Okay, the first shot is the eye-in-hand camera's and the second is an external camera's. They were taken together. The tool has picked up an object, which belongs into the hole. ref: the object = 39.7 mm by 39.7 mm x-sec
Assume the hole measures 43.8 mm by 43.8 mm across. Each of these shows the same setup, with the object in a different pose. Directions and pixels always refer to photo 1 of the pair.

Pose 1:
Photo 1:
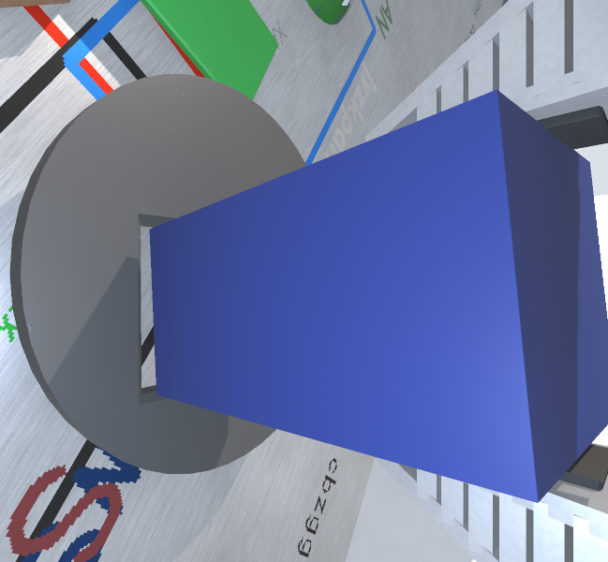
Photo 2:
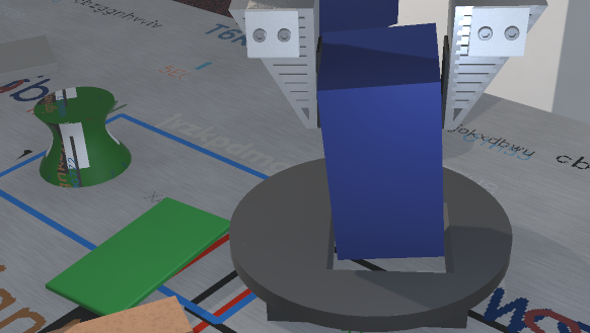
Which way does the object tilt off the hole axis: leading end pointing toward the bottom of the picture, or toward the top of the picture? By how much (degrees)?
4° down

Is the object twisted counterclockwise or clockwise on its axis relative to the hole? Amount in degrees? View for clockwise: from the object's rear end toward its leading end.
0°

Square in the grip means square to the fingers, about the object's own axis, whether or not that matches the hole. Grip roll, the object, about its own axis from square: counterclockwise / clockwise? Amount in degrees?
0°
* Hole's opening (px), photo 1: (211, 305)

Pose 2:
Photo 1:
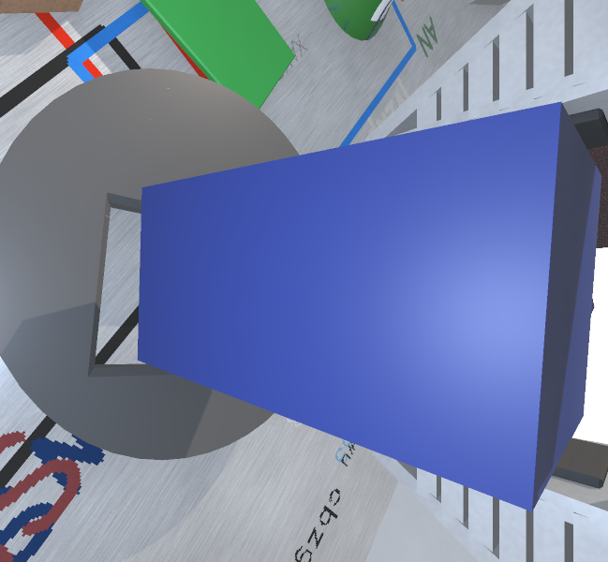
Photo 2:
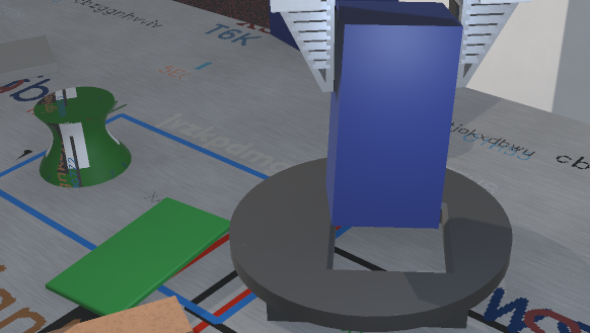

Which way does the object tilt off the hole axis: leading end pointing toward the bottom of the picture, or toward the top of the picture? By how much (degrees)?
4° up

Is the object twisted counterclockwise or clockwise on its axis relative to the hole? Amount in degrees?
6° counterclockwise

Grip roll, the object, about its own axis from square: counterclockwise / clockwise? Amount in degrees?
0°
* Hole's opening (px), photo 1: (180, 291)

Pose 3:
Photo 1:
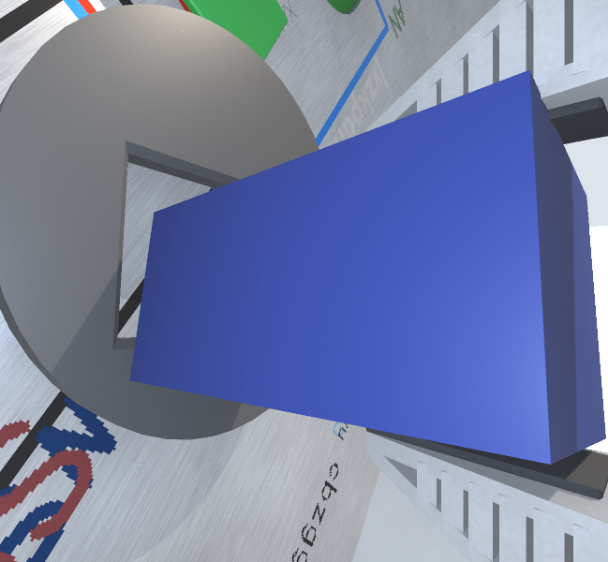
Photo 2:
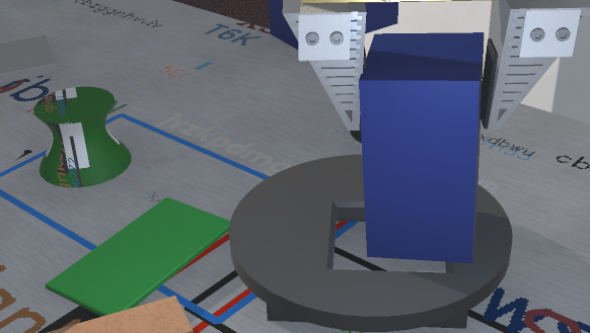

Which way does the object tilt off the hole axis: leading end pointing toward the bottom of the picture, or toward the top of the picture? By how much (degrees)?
3° down

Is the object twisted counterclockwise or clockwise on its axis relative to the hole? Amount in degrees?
7° clockwise

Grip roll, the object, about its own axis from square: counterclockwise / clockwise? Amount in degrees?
12° clockwise
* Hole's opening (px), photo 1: (202, 255)

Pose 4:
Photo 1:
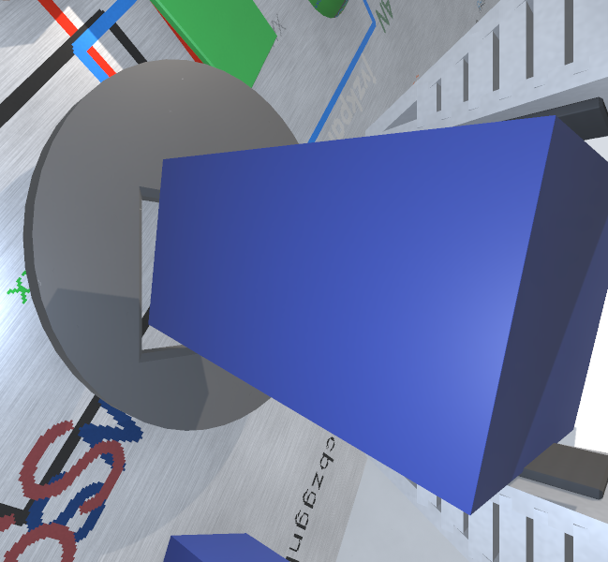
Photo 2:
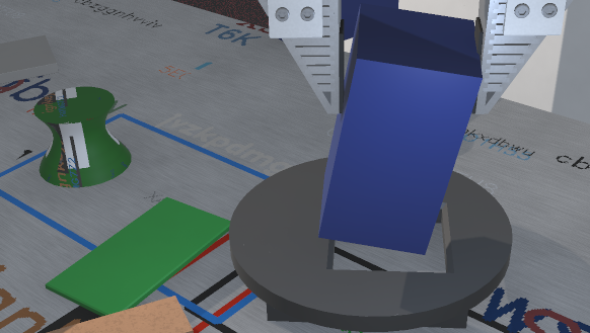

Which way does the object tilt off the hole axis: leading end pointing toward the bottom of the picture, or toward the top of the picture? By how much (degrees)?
10° up

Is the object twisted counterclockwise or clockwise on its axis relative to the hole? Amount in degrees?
0°

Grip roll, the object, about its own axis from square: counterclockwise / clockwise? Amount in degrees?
0°
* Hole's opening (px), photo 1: (208, 275)

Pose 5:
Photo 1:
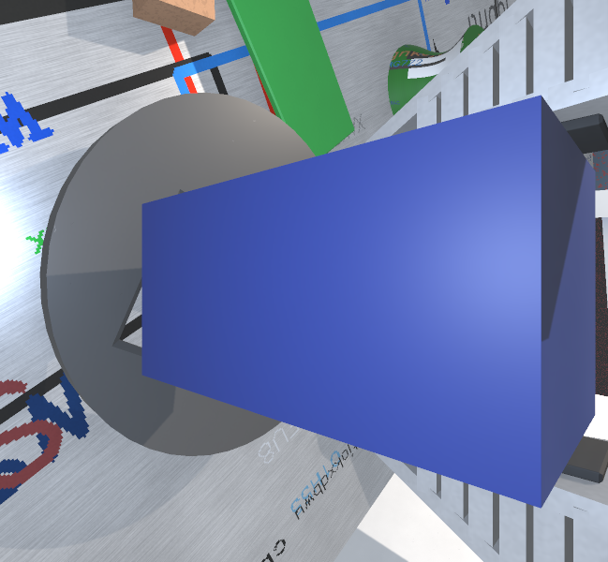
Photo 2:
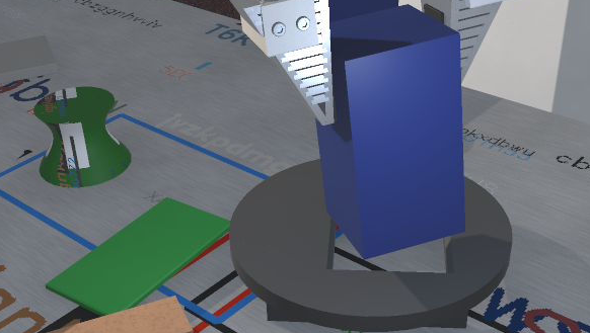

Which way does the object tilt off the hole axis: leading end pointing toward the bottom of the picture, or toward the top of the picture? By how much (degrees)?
4° down

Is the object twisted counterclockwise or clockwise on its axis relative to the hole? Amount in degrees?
23° counterclockwise

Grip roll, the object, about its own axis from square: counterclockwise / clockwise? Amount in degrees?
0°
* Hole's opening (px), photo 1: (212, 296)

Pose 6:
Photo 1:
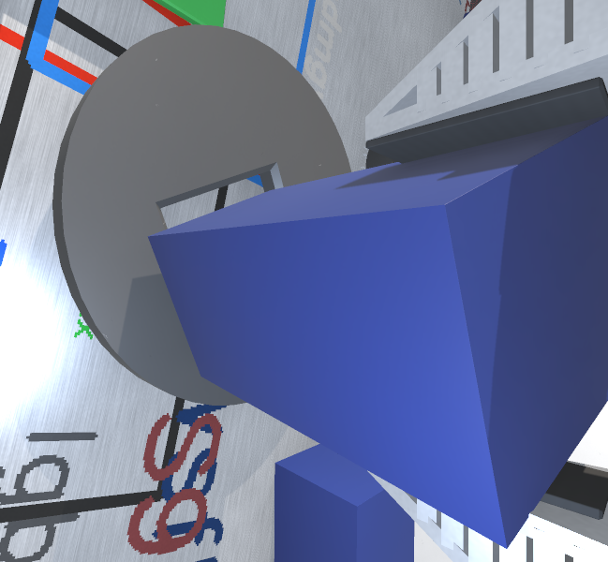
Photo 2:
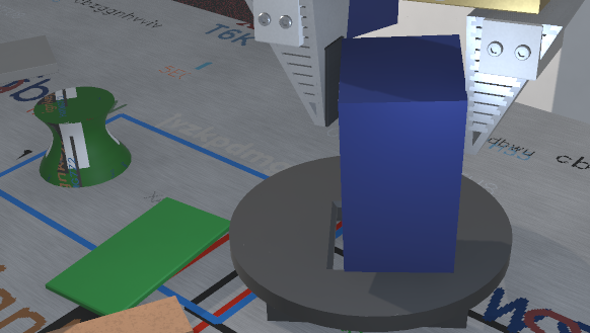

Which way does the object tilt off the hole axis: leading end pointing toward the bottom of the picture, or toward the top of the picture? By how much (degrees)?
2° up

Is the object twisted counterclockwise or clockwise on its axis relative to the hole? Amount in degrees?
0°

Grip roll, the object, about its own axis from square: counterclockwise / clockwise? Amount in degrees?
23° counterclockwise
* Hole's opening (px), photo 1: (245, 255)
